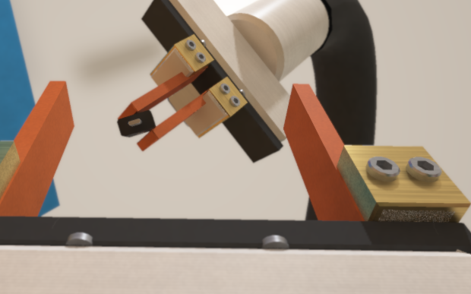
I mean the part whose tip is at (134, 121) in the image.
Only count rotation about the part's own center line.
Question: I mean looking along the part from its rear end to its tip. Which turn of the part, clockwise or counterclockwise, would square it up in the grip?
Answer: clockwise

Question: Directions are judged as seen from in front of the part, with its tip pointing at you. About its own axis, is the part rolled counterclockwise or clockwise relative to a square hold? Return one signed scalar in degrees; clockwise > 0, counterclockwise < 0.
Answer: 20

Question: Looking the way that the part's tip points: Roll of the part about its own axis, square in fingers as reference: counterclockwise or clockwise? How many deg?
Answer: counterclockwise, 20°

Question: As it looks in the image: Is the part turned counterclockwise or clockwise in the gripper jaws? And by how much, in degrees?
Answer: clockwise, 20°
